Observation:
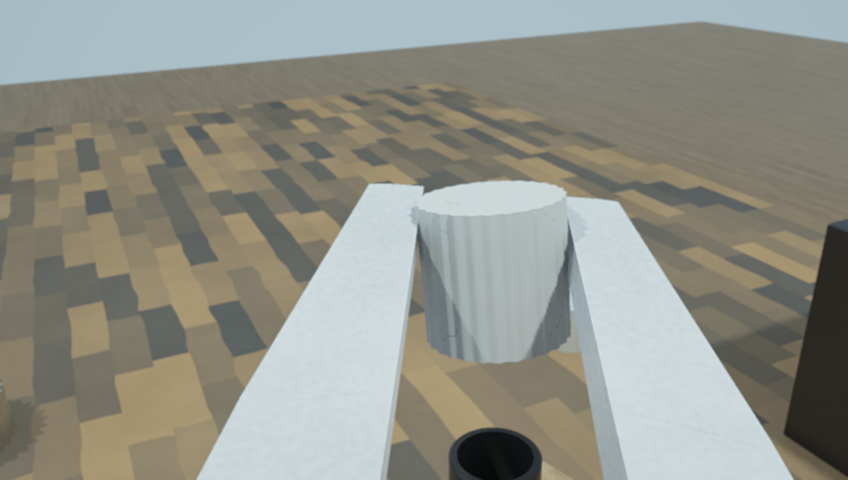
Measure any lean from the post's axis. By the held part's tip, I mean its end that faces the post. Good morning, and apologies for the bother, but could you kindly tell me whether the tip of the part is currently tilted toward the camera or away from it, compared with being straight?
Toward

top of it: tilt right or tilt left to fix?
right

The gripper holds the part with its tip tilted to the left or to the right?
The tip is tilted to the right.

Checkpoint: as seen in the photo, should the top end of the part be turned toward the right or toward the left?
right

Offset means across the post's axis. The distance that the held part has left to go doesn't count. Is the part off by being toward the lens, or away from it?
Away from the lens, 2.8 mm.

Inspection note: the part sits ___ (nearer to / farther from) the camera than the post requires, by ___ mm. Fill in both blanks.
Farther from, 2.8 mm

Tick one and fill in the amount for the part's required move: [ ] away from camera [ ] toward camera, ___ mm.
Toward camera, 2.8 mm
